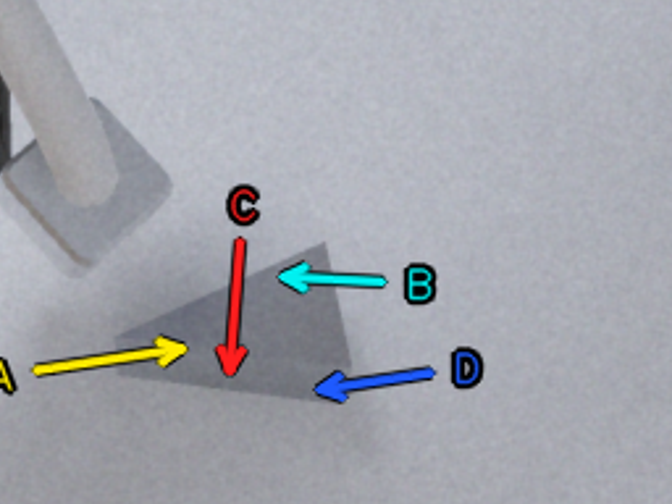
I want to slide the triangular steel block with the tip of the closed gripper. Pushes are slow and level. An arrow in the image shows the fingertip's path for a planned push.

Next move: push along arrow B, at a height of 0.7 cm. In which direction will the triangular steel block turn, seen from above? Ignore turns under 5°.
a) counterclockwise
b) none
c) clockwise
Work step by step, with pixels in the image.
The push goes from (381, 281) to (283, 276).
In the image, it goes mostly left.
The center of mass is at (260, 335). Projected to the push's height, it's at (258, 347).
The push's line passes above the center of mass.
Pushing left, above the center of mass, turns it counterclockwise.
Answer: a
